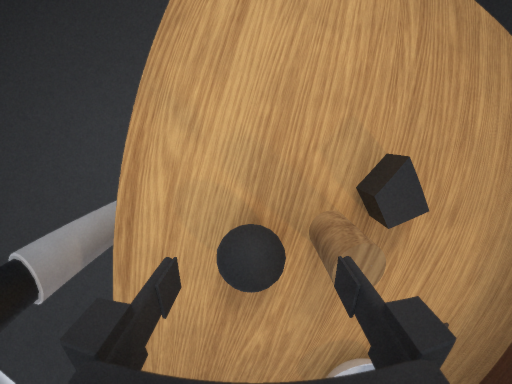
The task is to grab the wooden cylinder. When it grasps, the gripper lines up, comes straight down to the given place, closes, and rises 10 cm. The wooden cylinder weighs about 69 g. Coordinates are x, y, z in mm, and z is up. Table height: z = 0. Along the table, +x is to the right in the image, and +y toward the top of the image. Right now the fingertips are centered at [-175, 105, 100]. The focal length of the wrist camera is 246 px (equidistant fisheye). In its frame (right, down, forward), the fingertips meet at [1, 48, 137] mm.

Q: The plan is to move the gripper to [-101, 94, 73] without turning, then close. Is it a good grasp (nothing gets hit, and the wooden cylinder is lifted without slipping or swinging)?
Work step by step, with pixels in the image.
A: Open fingertips: [296, 268] and [408, 259]
Their height above the table: 73 mm
Way in: clear.
The fingers overlap it by 10 mm from their tips.
Width at the pads: 41 mm
Once gripped, the pads press on it head-on.
Weight: about 69 g
Center of mass: [342, 247], 1 mm horizontally from the middle of where it's gripped
The pads can hold that.
Answer: Yes

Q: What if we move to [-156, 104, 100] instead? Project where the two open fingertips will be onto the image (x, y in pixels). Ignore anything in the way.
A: [210, 275] and [364, 270]

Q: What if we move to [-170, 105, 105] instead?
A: [186, 277] and [346, 274]

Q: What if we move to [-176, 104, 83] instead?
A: [186, 261] and [327, 260]

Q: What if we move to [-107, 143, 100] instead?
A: [298, 213] and [436, 209]
